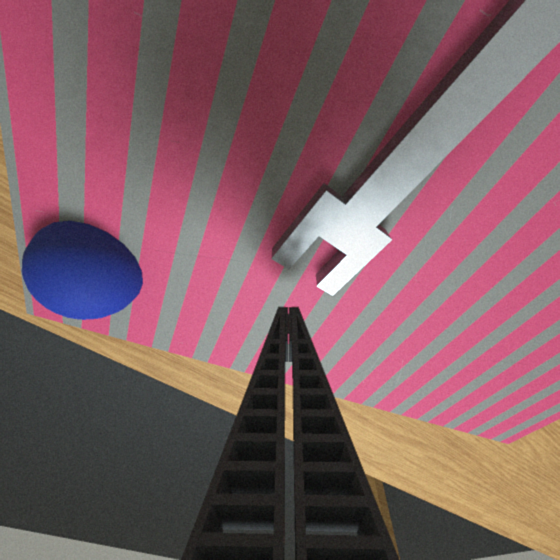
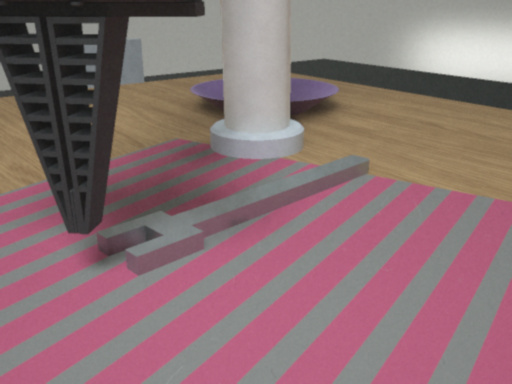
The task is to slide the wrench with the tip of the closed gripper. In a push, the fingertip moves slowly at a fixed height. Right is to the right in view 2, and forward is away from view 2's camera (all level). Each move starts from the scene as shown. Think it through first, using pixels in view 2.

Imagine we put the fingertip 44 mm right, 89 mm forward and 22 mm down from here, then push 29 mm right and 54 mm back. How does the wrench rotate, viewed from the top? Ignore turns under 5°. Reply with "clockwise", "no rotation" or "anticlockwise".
Center of mass: (253, 202)
Path: (193, 202) to (233, 236)
Looking along the push, its line passes 34 mm right of the center of mass.
Pushing on the right turns it counterclockwise.
Answer: anticlockwise

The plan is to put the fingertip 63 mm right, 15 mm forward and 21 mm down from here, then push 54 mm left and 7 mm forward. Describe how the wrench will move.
Center of mass: (253, 202)
Path: (212, 251) to (117, 245)
Looking along the push, its line passes 73 mm left of the center of mass.
Pushing on the left turns it clockwise.
Answer: It slides, and turns clockwise by about 15° (seen from above).
